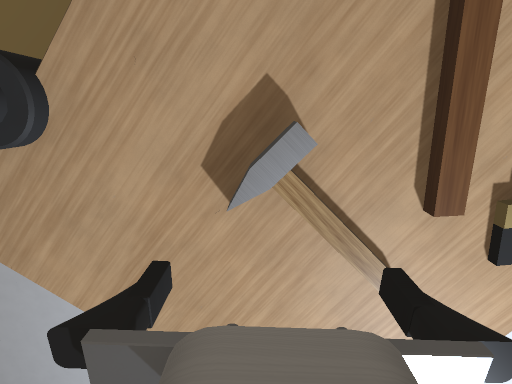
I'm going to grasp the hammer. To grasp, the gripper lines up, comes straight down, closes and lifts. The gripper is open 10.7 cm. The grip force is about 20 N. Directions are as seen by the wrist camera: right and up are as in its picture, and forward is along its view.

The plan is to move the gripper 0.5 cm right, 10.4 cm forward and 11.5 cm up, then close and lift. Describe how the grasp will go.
A finger catches its edge, and pushes it aside.

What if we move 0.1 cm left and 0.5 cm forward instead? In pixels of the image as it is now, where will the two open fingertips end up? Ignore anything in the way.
(173, 271) and (374, 277)

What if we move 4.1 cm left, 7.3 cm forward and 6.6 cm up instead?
(150, 162) and (285, 166)

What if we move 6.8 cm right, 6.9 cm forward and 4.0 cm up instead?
(287, 195) and (425, 199)
